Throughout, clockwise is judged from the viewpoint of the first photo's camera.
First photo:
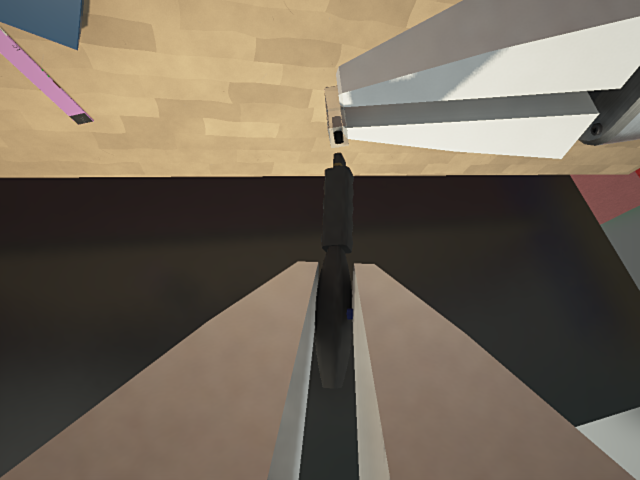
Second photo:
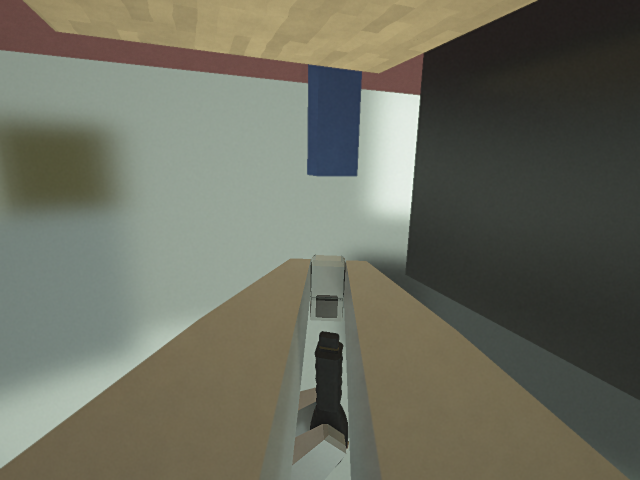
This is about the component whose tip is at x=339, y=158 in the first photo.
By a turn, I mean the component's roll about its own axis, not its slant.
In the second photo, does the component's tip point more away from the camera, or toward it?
toward
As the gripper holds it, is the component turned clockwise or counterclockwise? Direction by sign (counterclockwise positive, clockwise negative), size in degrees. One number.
+17.7
